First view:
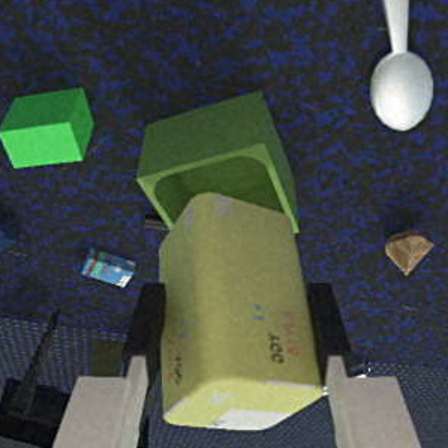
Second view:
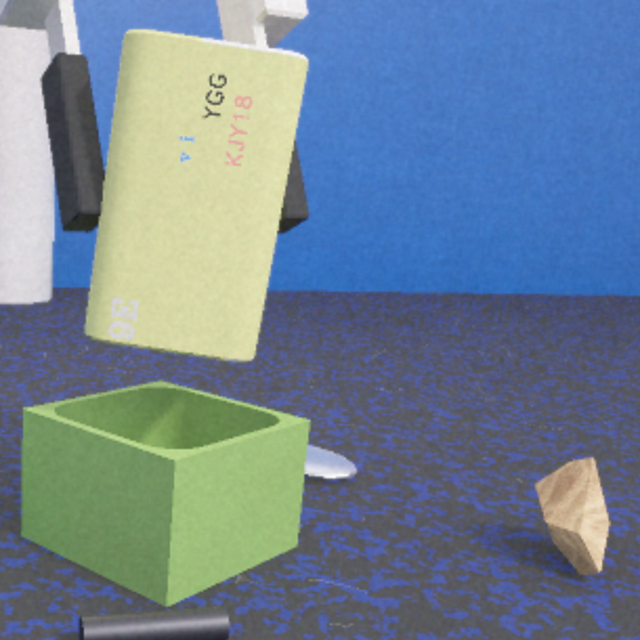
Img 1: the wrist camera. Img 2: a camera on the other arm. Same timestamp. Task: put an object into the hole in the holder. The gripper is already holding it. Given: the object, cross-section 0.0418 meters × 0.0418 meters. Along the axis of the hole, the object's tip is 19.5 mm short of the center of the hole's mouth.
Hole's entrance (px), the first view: (221, 206)
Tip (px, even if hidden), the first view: (224, 236)
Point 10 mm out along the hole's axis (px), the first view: (221, 224)
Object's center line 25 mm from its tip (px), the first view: (229, 290)
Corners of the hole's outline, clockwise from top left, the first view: (144, 181), (259, 150), (291, 229), (191, 252)
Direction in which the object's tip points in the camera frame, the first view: [-0.10, -0.85, 0.52]
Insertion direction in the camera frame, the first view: [0.00, -0.83, 0.55]
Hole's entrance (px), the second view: (167, 414)
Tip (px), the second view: (168, 337)
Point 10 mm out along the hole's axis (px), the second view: (169, 377)
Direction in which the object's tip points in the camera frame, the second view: [-0.14, 0.96, 0.26]
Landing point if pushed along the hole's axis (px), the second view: (164, 410)
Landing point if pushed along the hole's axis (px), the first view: (224, 200)
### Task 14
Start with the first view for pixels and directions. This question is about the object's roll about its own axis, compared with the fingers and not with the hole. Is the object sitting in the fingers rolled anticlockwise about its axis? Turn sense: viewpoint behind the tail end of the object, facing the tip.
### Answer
No
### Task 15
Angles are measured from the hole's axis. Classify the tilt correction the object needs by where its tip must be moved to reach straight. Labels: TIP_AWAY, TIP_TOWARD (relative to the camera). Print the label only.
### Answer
TIP_AWAY
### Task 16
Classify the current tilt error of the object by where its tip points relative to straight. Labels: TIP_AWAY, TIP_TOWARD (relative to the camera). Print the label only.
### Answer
TIP_TOWARD
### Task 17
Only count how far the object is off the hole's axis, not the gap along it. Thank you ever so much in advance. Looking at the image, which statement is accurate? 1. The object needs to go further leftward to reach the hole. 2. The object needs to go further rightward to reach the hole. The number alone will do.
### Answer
1
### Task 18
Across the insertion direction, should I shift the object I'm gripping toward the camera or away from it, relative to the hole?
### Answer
I should shift it away from the camera.
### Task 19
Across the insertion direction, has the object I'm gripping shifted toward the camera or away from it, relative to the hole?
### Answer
It has shifted toward the camera.
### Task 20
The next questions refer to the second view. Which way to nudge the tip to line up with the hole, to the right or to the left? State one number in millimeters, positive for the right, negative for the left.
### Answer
0.7
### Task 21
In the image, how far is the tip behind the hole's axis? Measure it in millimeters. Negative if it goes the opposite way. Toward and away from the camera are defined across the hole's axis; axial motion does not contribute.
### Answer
3.8
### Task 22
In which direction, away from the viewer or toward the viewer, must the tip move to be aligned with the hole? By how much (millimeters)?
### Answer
Toward, 3.8 mm
